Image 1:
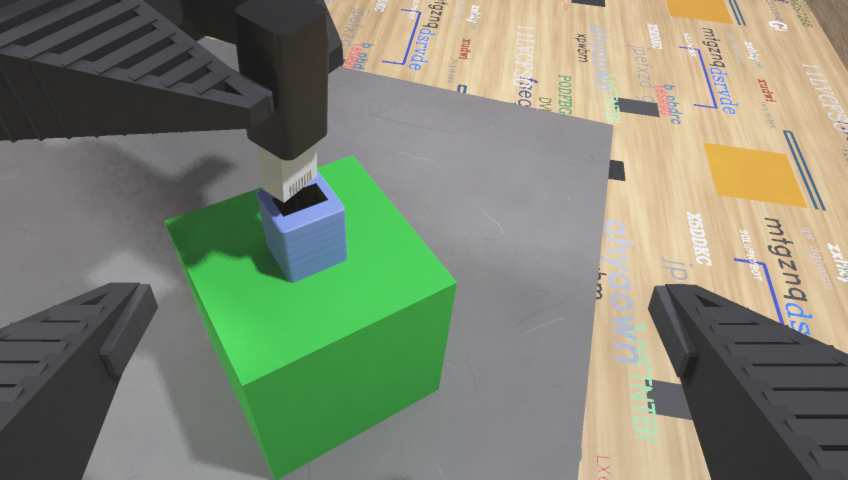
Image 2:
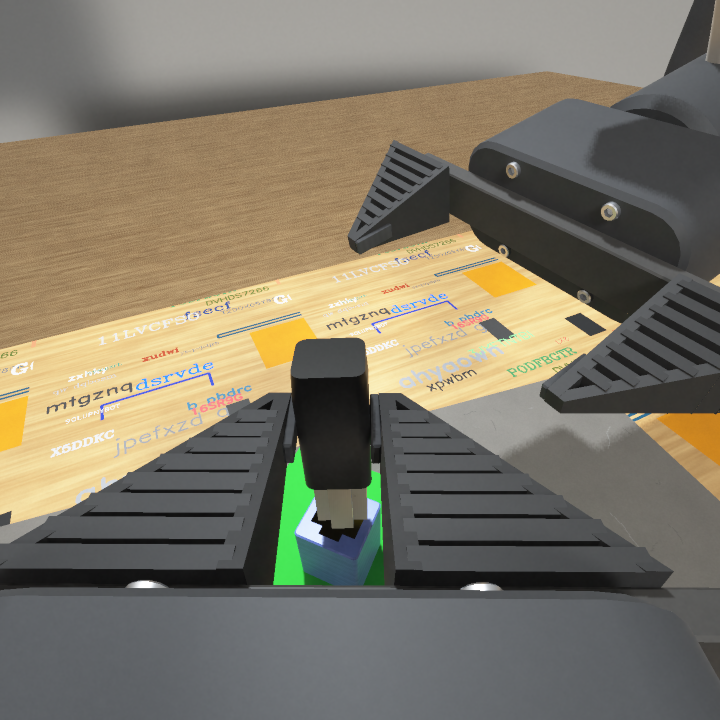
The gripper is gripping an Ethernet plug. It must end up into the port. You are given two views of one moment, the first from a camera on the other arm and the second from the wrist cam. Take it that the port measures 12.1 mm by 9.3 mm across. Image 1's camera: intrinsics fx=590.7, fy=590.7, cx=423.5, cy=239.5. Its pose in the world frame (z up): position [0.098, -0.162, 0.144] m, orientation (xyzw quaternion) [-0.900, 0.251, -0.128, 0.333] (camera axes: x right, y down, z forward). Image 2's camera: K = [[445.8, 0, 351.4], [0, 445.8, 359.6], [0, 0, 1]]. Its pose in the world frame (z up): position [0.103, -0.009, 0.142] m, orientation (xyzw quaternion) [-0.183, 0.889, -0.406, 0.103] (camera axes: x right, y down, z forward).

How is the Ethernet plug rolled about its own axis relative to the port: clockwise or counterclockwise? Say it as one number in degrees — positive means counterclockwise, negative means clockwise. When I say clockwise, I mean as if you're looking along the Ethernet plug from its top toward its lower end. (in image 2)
+24

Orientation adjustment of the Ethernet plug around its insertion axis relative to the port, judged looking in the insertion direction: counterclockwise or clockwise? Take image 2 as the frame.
clockwise

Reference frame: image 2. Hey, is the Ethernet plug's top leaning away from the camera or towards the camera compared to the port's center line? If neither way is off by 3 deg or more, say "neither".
away

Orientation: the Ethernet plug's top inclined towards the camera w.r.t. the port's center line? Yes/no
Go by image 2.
no

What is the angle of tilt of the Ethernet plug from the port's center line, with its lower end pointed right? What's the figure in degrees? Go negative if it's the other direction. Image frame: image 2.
0

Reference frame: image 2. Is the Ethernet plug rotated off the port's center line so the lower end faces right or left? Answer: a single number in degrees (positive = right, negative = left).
0

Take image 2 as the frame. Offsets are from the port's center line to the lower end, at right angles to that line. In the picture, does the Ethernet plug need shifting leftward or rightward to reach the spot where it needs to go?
It needs shifting leftward.

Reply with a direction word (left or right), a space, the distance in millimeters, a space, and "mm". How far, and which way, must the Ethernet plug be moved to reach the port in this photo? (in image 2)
left 1.4 mm

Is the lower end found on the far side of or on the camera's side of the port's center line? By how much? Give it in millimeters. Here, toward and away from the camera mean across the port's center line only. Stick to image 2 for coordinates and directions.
camera's side, 1.2 mm

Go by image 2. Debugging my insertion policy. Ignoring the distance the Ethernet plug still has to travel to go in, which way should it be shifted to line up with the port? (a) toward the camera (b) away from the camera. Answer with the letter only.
b
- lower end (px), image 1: (290, 183)
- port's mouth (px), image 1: (300, 199)
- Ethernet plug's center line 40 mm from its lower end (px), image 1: (282, 33)
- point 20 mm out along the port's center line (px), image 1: (291, 135)
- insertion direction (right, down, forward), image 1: [-0.06, 0.66, 0.75]
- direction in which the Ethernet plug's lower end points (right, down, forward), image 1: [-0.14, 0.63, 0.76]
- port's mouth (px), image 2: (338, 517)
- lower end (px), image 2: (343, 508)
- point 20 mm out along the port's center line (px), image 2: (333, 470)
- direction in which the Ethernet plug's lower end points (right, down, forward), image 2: [0.05, 0.81, 0.58]
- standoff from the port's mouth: 6.0 mm
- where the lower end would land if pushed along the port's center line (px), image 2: (344, 521)
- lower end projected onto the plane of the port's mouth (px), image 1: (292, 201)

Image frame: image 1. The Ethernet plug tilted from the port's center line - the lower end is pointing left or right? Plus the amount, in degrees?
left, 4 deg

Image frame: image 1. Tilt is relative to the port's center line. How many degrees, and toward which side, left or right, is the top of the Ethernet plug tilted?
4 degrees, right
